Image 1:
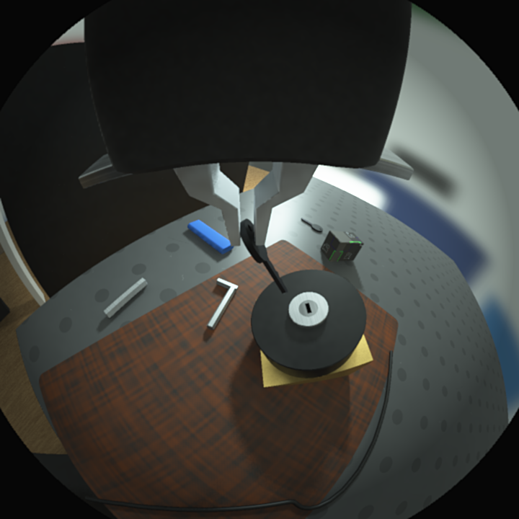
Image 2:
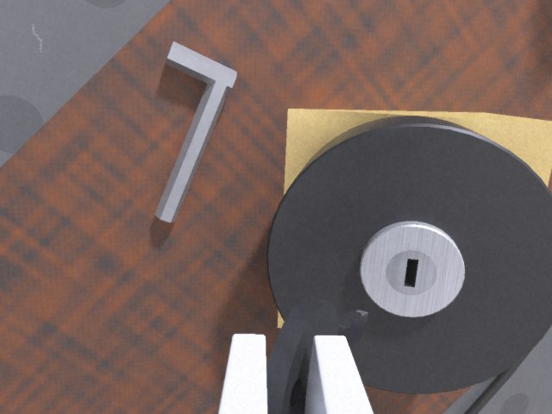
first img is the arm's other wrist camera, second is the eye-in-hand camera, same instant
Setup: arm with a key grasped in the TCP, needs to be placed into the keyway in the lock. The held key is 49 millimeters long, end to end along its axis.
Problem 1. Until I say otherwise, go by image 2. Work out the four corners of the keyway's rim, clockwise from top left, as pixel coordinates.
(407, 258), (418, 259), (414, 287), (403, 285)
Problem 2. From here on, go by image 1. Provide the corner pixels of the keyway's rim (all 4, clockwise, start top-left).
(304, 303), (308, 302), (311, 312), (307, 313)
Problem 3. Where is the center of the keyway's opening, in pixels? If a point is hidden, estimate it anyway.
(308, 308)
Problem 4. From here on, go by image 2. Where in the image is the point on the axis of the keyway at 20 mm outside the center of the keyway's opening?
(418, 307)
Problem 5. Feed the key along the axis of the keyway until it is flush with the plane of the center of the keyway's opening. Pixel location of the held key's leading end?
(363, 271)
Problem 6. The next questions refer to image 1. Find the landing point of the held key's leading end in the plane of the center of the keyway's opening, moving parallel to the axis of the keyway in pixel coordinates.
(290, 313)
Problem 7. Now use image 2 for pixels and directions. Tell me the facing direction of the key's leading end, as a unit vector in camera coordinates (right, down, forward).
[0.44, -0.01, 0.90]
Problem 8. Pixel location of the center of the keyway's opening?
(411, 273)
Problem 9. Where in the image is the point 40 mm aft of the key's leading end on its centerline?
(296, 377)
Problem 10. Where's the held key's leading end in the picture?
(362, 316)
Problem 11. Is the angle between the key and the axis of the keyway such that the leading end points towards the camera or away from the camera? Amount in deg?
Away, 16°
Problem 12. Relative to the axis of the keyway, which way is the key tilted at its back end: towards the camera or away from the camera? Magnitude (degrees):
Towards, 16°
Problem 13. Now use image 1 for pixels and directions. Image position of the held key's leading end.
(285, 292)
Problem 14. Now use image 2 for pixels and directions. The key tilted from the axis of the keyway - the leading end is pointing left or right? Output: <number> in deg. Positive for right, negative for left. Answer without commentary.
12
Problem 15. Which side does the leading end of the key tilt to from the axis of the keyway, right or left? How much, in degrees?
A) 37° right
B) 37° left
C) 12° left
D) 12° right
D
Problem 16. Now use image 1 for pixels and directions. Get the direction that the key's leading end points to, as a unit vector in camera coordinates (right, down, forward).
[0.49, 0.77, 0.42]
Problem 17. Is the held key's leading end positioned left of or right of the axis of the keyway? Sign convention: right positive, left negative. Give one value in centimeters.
-1.30
